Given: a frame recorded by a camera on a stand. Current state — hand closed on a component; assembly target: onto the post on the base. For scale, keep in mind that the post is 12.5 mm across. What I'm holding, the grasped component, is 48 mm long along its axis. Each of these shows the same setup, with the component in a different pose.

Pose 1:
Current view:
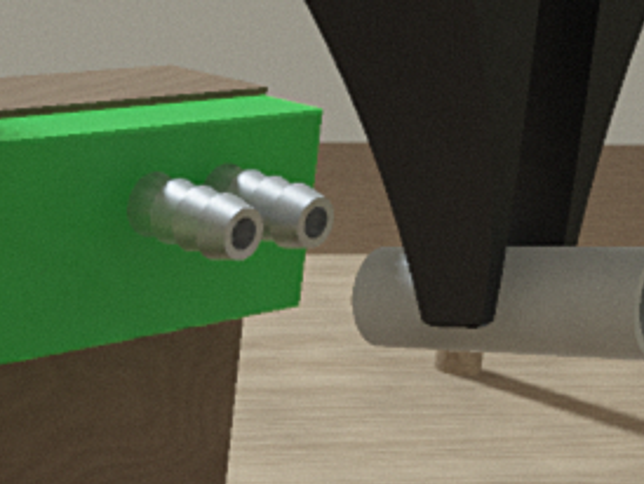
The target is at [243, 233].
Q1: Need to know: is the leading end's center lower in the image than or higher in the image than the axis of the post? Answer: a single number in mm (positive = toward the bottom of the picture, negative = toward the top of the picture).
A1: 3

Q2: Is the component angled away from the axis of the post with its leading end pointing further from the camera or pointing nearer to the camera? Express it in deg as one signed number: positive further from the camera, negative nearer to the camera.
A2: -1

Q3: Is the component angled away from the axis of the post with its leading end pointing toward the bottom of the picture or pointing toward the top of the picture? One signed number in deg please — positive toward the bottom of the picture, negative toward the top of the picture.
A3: 14

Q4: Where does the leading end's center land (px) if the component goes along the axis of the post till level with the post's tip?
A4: [209, 239]

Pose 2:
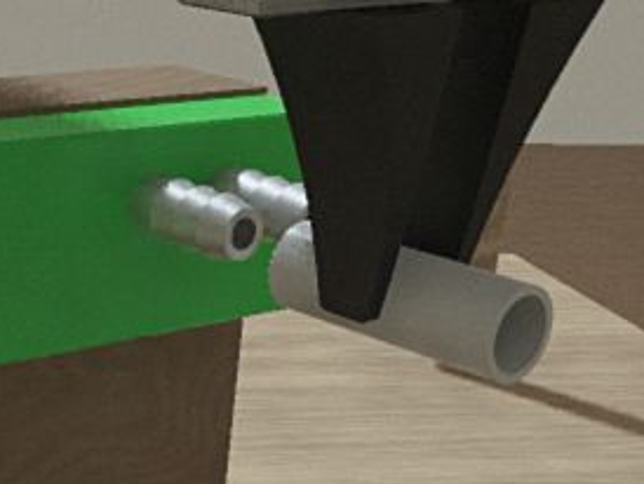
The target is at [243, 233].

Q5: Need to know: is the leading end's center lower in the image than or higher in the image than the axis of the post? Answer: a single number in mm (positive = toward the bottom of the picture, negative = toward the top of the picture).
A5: 2

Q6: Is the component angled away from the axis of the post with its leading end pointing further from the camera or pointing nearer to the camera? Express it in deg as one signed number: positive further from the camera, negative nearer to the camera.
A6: 0

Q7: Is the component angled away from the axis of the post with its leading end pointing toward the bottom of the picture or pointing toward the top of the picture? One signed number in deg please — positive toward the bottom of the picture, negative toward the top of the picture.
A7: 0

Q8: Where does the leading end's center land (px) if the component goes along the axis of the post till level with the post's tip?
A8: [247, 247]

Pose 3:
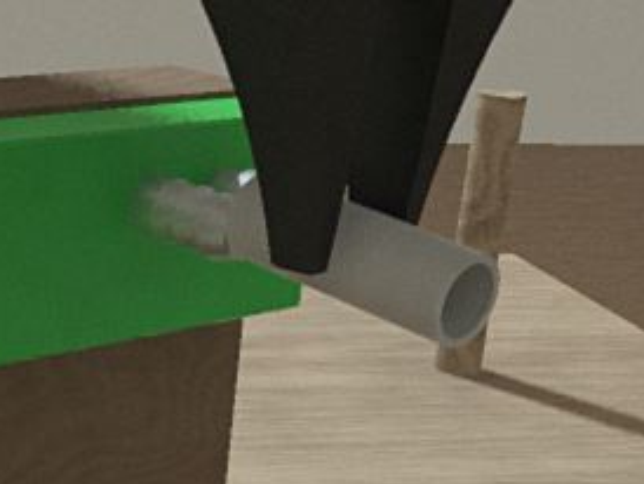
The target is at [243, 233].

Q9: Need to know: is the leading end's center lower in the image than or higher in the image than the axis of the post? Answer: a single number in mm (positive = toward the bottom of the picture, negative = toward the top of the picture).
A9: -4

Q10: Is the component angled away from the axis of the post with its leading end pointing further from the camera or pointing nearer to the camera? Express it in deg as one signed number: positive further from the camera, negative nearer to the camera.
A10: -3

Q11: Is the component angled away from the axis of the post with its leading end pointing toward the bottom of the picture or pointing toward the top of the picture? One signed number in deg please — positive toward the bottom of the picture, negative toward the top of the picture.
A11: -4

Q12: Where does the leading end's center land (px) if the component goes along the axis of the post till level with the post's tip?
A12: [246, 211]

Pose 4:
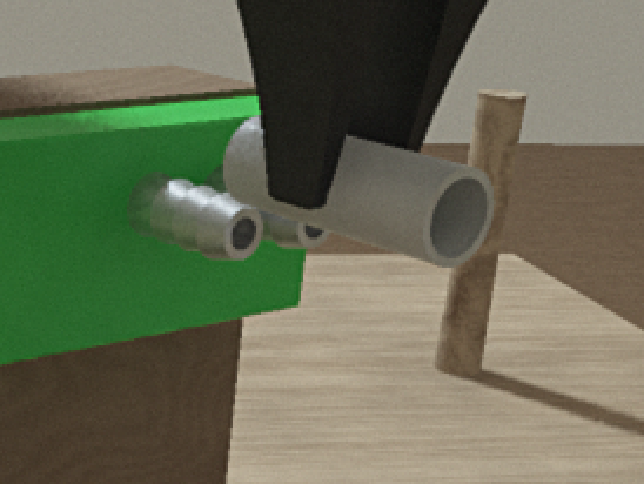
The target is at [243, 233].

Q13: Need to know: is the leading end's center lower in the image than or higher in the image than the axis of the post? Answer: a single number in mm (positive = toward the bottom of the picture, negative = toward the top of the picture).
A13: -13

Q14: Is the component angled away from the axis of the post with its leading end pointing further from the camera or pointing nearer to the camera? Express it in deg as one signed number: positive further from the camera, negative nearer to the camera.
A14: 2

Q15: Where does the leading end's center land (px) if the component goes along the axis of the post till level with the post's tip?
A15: [254, 159]

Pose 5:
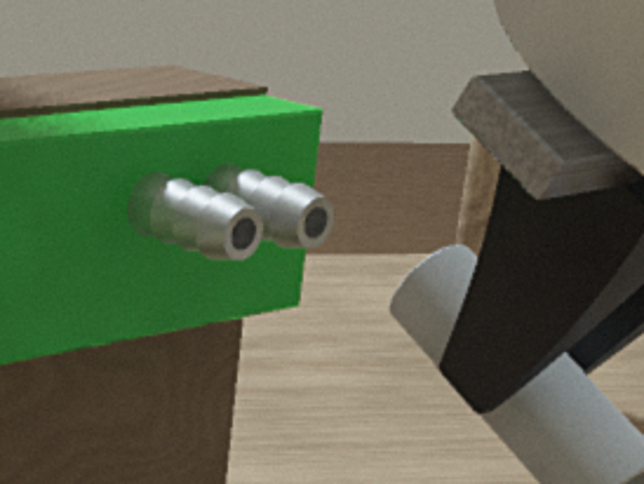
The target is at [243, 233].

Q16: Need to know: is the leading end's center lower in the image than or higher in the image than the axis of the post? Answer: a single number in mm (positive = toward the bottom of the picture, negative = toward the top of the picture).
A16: -2

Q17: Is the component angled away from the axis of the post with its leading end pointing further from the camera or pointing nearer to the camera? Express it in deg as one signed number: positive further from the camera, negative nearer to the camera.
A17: -11

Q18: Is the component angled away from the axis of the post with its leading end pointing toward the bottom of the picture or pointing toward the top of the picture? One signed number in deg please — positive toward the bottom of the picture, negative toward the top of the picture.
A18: -27

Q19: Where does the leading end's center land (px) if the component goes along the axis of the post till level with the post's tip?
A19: [245, 222]

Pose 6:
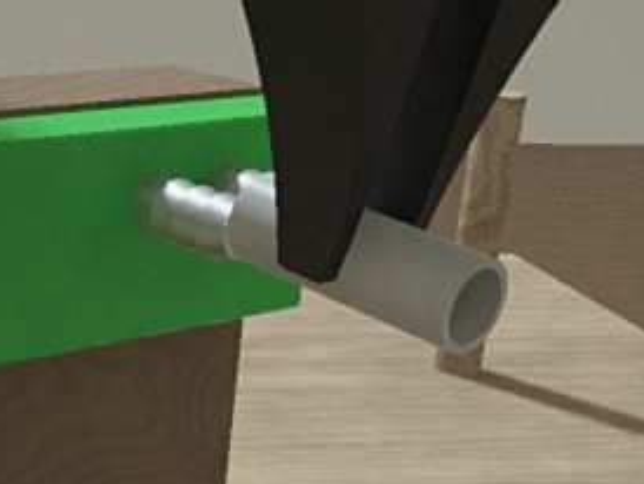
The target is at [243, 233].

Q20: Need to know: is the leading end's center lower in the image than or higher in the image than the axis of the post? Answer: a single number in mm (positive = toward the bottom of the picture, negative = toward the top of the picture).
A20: -4

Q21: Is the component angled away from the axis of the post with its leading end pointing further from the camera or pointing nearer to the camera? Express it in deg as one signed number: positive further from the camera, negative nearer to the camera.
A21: -4

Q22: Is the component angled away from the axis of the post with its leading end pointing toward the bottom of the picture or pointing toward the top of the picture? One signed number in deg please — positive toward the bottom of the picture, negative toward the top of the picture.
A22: -4

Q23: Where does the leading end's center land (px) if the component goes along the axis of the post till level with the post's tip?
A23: [232, 208]

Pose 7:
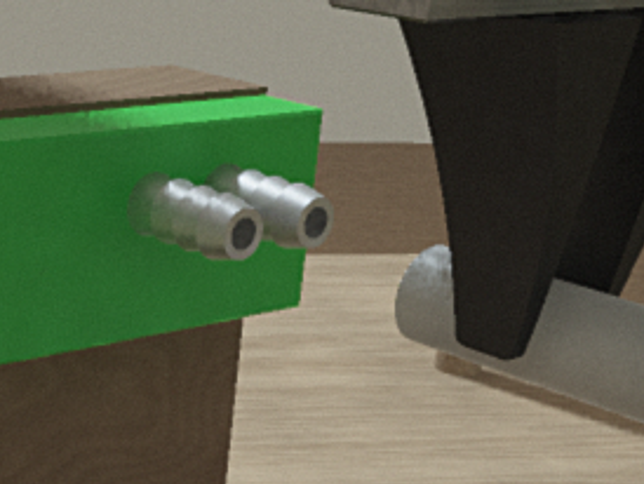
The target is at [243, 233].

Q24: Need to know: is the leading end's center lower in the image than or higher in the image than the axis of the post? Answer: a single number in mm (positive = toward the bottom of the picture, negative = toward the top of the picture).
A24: 0

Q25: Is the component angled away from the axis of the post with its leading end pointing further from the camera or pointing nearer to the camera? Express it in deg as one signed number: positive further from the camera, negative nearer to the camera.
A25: 0

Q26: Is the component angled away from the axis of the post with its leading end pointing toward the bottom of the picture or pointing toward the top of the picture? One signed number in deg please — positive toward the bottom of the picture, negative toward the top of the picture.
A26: 0

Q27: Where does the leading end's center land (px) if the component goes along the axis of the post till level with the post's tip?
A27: [243, 233]

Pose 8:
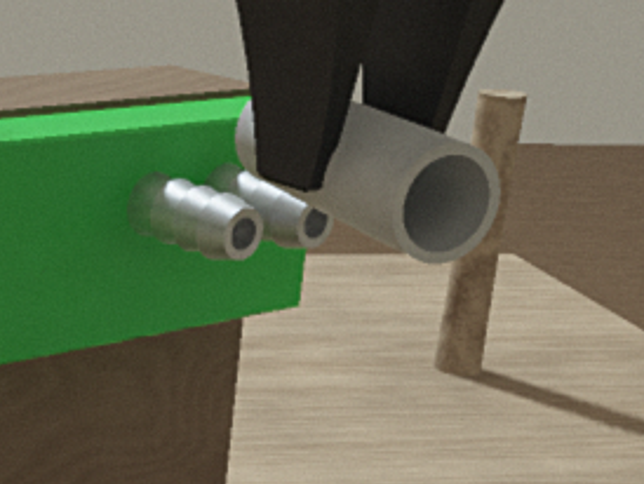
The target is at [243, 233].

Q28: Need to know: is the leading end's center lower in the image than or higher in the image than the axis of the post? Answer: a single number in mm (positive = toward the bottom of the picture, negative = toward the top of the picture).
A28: -18

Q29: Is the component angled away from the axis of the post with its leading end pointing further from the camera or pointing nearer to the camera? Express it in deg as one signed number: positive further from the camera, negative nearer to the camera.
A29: 17

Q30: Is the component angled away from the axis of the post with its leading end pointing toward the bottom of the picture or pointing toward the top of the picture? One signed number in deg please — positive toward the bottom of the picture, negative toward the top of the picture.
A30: -5

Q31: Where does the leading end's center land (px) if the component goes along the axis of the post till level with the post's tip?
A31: [160, 101]
